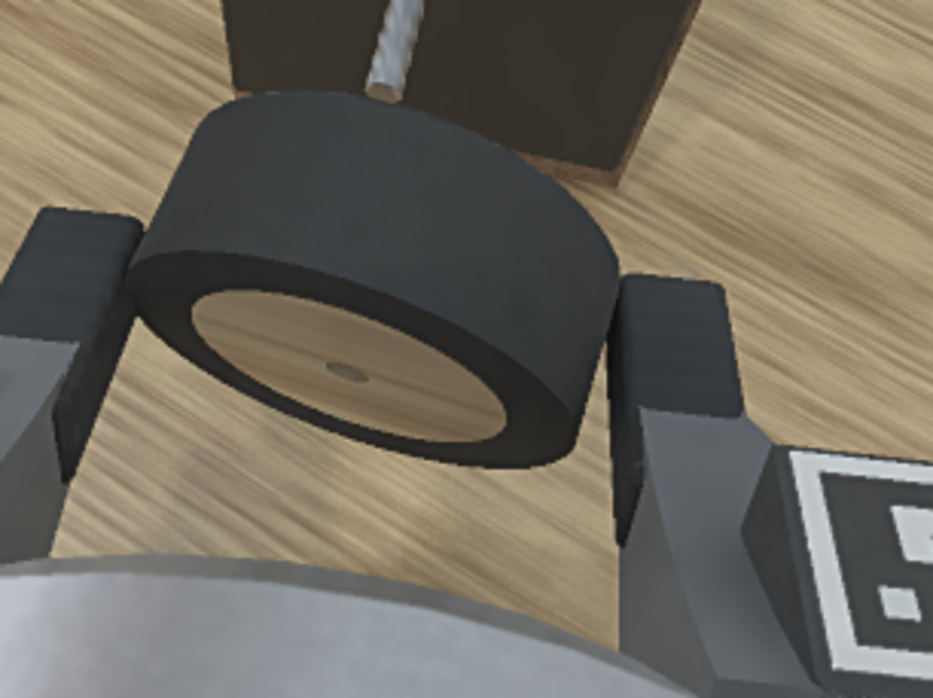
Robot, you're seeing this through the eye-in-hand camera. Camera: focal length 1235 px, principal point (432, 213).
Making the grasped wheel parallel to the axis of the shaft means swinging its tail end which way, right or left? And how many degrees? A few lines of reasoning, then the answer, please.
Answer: Leading end at (404, 219)
10 mm back along its center line: (368, 316)
If it were straight, that would be at (380, 319)
The difference has a component of 12.4 px left
At about 11.37 px/mm, that's 12.4 / 11.37 = 1.1 mm
Its tail end leans asin(1.1 / 10) = 6° that way, so its leading end points right
Answer: right, 6°
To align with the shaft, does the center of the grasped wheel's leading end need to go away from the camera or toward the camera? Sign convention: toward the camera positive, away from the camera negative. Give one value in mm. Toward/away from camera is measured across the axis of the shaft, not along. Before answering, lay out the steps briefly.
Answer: Leading end at (404, 219), shaft at (382, 95)
Gap along the axis ≈ 12.7 mm
Pushed straight on, it lands at (432, 103)
Its miss has a component of 4.8 px toward the camera
Scale that way ≈ 5.31 px/mm
Offset = 4.8 / 5.31 = 0.9 mm
Answer: -0.9
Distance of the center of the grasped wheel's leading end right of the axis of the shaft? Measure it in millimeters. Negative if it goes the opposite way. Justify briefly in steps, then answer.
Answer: Leading end at (404, 219), shaft at (382, 95)
Gap along the axis ≈ 12.7 mm
Pushed straight on, it lands at (432, 103)
Its miss has a component of 50.9 px right
Scale that way ≈ 10.4 px/mm
Offset = 50.9 / 10.4 = 4.9 mm
Answer: 4.9
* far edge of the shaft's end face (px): (380, 104)
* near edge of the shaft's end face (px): (384, 86)
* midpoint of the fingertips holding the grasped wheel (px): (379, 279)
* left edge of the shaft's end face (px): (364, 90)
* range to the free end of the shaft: 12.0 cm
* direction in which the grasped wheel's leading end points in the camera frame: [0.31, -0.84, 0.44]
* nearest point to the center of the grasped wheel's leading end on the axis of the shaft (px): (351, 210)
